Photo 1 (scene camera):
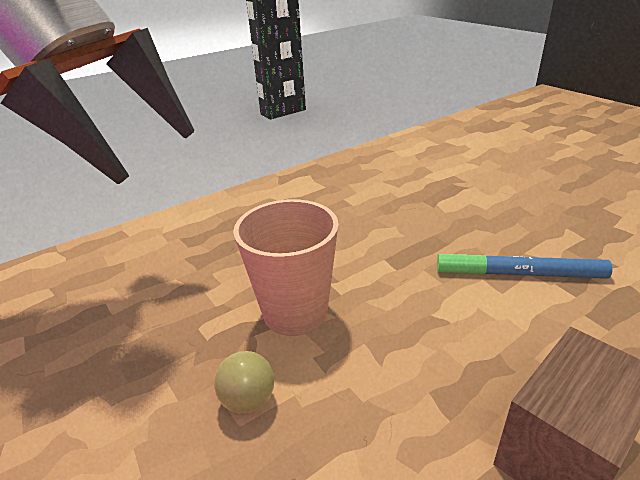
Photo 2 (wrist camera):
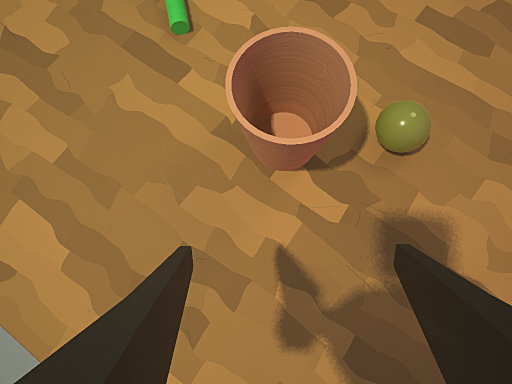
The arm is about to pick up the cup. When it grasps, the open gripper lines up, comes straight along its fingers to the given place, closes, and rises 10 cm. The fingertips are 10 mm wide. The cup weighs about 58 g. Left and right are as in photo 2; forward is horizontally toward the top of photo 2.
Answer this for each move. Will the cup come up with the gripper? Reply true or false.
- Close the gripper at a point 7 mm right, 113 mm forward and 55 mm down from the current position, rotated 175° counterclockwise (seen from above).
true
